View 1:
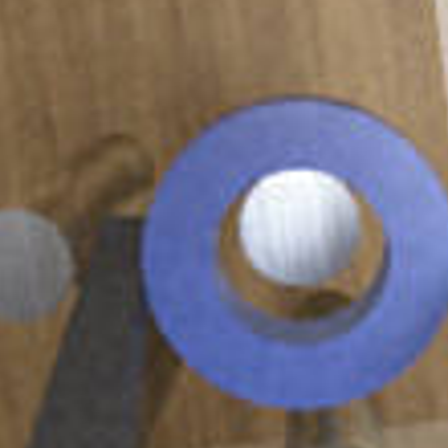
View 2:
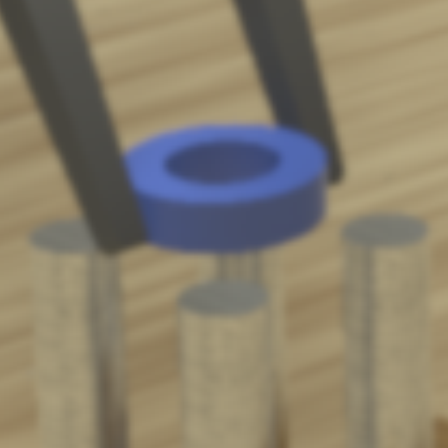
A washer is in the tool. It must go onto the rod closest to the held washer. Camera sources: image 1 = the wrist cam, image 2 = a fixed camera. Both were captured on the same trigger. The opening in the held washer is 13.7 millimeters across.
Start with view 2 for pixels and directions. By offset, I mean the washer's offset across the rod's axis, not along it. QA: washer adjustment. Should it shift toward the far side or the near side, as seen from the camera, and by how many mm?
Far side, 1 mm
